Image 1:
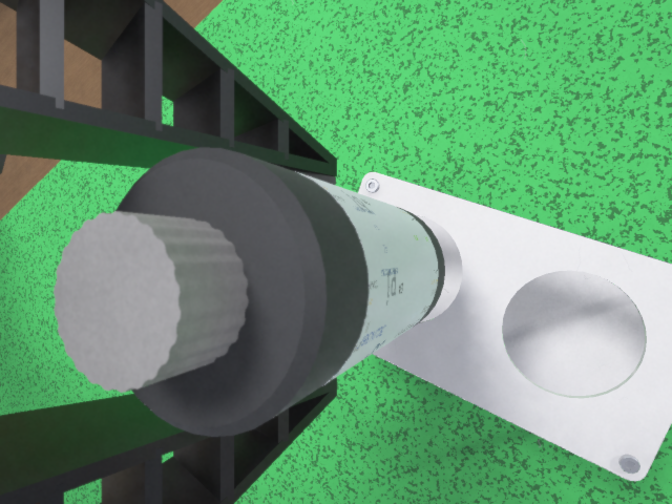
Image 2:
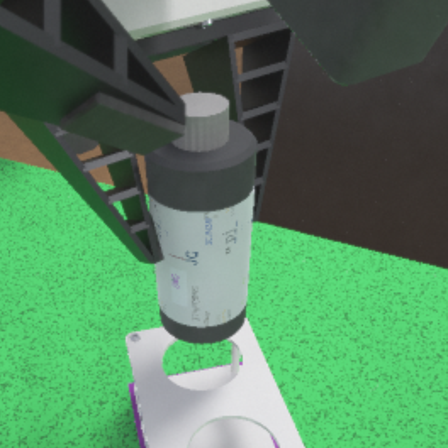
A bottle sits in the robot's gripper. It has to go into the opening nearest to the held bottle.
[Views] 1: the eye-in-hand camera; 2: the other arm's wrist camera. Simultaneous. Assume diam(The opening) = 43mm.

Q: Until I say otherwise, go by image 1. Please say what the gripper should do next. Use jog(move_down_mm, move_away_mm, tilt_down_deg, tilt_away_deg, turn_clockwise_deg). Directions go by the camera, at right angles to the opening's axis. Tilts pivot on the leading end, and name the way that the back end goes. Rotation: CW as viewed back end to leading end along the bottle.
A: jog(1.1, 0.0, 0, 0, 0)
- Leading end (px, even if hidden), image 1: [382, 269]
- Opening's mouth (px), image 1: [405, 269]
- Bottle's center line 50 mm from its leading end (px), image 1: [311, 277]
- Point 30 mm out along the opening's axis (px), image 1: [382, 272]
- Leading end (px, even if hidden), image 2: [202, 316]
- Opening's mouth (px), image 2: [202, 359]
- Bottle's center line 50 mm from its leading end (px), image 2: [201, 228]
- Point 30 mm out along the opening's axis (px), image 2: [201, 317]
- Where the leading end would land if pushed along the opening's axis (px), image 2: [203, 358]
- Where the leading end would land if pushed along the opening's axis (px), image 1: [405, 266]
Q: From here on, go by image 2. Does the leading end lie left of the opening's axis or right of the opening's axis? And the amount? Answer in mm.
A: Right, 0.8 mm
